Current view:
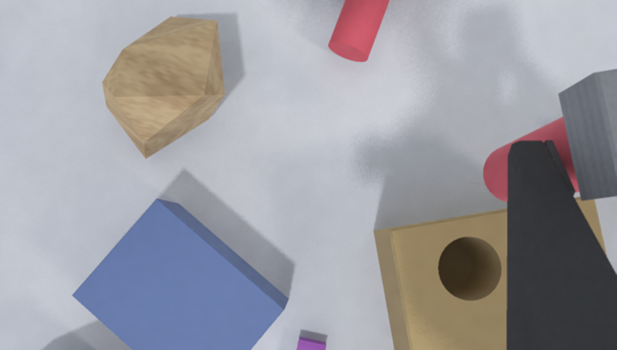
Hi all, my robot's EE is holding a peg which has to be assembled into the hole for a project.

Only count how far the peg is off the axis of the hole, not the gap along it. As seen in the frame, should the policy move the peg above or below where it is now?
Below
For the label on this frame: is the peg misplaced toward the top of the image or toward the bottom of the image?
Top
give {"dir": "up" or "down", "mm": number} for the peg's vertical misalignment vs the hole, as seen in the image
{"dir": "up", "mm": 27.4}
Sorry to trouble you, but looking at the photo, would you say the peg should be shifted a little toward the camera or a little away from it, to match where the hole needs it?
toward
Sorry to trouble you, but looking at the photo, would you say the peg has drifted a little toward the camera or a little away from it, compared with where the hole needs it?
away
